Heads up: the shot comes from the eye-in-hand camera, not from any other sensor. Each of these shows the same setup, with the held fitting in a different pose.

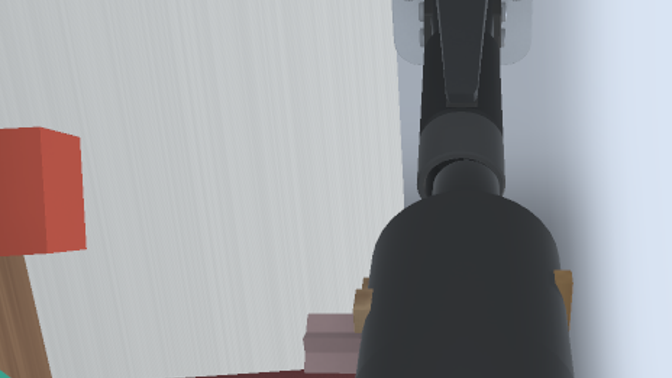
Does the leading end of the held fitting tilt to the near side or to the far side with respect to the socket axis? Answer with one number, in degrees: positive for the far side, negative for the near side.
9
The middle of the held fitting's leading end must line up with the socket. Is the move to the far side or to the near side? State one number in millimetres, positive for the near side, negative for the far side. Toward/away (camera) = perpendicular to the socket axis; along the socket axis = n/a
-5.5
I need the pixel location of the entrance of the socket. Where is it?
(461, 186)
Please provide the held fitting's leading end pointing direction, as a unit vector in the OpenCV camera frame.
[0.01, -0.56, 0.83]

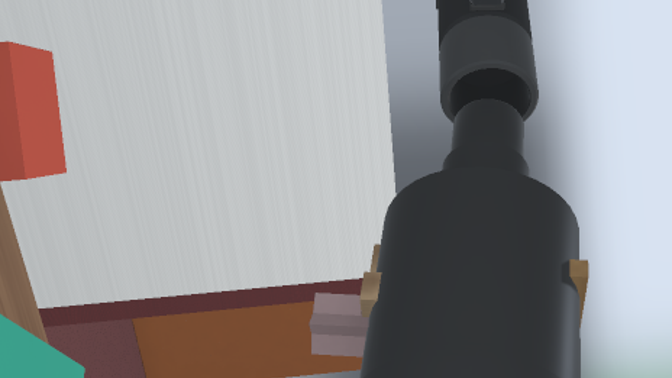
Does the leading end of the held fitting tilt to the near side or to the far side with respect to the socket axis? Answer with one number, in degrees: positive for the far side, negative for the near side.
0
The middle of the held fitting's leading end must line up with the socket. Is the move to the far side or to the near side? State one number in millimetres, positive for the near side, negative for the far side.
3.1
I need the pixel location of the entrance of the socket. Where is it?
(489, 99)
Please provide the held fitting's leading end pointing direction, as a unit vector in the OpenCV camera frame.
[0.07, -0.76, 0.65]

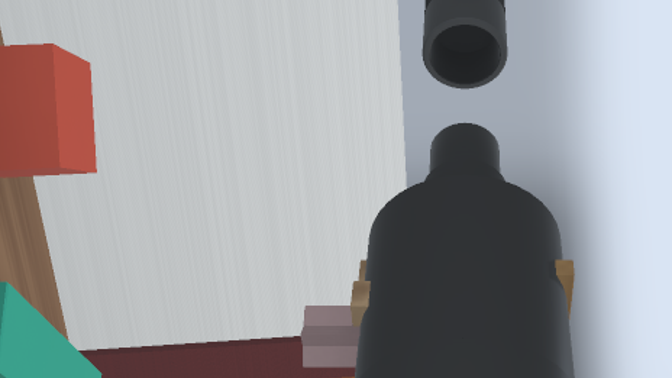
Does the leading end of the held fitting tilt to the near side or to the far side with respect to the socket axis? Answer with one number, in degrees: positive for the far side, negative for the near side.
0
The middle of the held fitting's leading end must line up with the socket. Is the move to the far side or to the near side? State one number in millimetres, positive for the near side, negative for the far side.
0.0
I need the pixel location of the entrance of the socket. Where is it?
(464, 55)
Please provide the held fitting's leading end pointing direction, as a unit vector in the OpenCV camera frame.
[0.00, -0.69, 0.73]

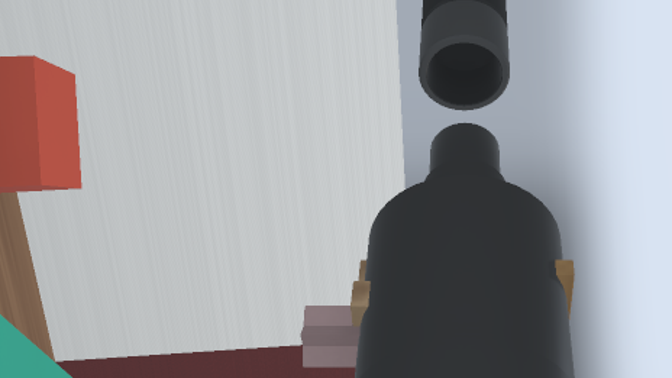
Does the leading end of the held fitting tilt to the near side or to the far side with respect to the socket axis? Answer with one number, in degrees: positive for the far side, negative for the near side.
0
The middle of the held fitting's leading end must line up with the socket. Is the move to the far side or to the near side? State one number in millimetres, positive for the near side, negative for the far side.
4.8
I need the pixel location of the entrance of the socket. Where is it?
(464, 75)
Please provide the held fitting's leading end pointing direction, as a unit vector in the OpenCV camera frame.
[0.00, -0.69, 0.73]

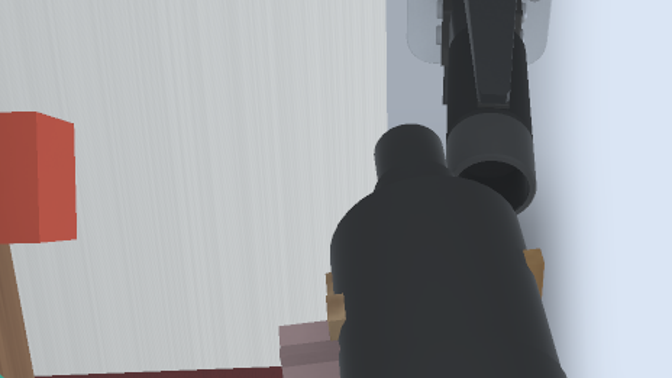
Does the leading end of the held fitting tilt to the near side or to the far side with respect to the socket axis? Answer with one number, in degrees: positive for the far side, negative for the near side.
0
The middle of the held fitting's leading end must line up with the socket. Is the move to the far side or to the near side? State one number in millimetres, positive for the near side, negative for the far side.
-11.2
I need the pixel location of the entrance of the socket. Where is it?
(490, 190)
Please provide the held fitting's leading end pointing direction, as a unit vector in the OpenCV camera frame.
[-0.16, -0.68, 0.71]

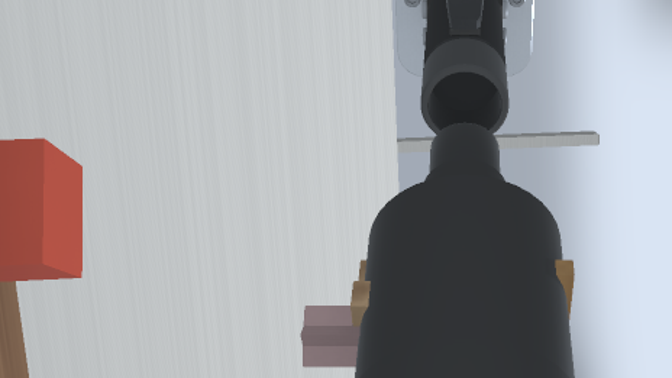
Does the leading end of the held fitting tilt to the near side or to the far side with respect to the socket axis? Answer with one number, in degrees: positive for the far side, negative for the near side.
-10
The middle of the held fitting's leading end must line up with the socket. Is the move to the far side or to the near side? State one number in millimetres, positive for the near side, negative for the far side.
0.0
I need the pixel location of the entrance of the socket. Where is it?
(464, 105)
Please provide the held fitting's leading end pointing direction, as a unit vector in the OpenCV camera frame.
[0.00, -0.69, 0.73]

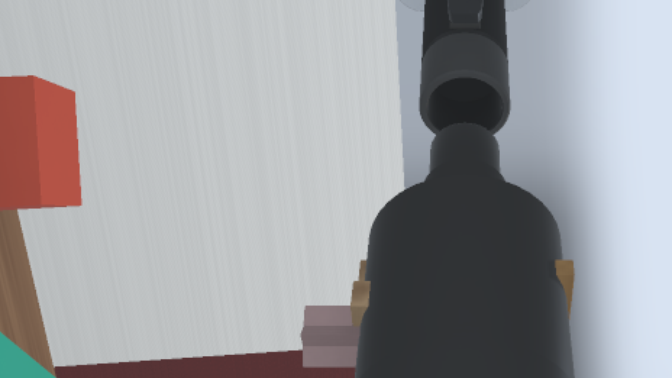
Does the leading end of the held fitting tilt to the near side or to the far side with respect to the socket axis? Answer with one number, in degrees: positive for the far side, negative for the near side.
0
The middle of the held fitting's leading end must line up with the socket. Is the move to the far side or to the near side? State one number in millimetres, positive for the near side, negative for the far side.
0.1
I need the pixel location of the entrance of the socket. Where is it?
(464, 108)
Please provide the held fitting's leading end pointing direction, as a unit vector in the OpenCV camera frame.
[0.00, -0.69, 0.73]

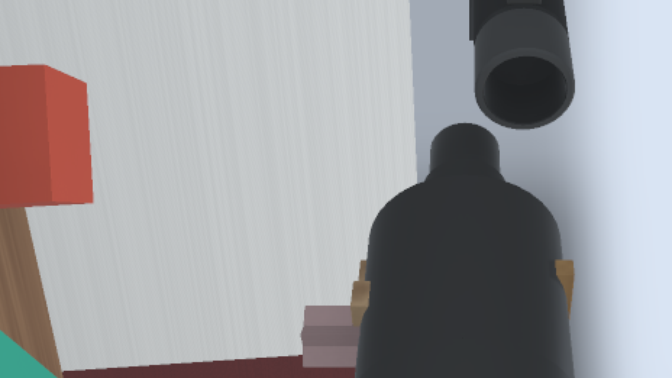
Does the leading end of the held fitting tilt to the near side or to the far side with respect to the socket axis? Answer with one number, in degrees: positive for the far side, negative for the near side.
0
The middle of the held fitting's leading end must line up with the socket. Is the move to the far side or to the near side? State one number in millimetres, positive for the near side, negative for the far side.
12.0
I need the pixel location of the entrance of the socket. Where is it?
(524, 91)
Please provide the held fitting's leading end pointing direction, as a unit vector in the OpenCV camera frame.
[0.00, -0.69, 0.73]
